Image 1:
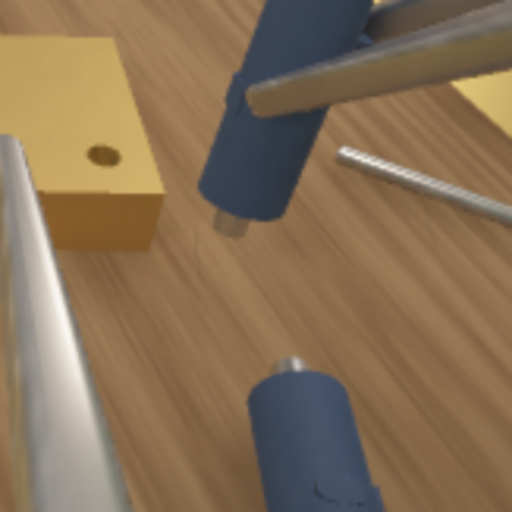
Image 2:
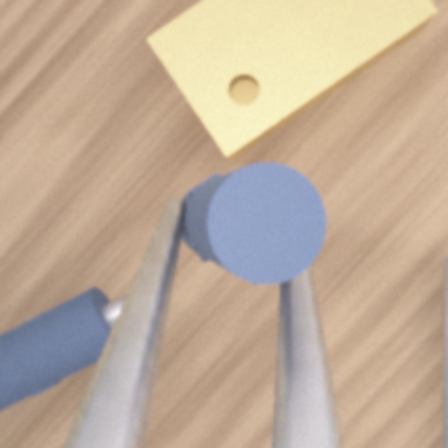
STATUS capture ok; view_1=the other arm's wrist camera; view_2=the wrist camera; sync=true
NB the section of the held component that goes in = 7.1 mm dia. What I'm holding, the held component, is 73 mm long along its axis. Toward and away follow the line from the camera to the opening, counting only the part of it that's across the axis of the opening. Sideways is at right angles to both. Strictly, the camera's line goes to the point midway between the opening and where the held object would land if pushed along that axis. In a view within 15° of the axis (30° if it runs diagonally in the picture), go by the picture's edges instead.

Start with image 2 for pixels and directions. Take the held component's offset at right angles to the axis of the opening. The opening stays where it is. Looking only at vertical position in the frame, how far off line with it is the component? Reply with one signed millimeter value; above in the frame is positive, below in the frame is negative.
-32.4 mm
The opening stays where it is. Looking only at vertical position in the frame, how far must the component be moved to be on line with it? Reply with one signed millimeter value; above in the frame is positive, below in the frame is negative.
+32.4 mm
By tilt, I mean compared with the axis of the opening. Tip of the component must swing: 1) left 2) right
2
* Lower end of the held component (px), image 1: x=228, y=229
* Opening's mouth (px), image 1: x=104, y=156
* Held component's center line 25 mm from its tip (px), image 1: x=268, y=127
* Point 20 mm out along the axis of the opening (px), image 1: x=120, y=85
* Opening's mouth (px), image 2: x=244, y=89
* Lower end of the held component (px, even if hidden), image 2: x=210, y=219
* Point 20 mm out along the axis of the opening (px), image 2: x=239, y=73
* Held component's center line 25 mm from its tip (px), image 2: x=224, y=220
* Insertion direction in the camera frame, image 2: [0.00, -0.02, 1.00]
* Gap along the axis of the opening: 0.9 mm
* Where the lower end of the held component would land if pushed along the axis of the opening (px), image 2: x=210, y=219
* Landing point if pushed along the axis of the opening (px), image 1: x=227, y=232
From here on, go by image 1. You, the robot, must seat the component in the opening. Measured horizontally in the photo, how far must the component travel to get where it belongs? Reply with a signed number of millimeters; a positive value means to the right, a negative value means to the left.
-29.7 mm
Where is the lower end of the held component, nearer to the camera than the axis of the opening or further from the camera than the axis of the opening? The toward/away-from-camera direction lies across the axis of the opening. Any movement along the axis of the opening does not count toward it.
Nearer
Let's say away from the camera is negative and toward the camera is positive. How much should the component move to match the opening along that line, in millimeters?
-15.4 mm
